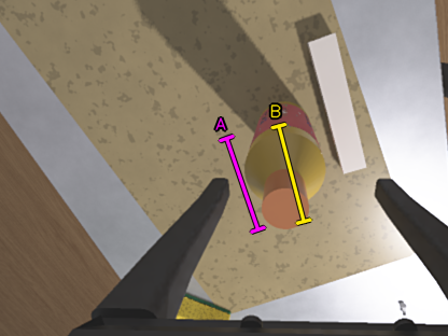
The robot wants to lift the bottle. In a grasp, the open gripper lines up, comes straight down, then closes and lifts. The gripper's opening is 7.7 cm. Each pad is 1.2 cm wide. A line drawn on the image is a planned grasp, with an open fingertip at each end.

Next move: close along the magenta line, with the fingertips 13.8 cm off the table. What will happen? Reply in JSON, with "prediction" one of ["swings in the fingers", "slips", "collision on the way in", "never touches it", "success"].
{"prediction": "never touches it"}
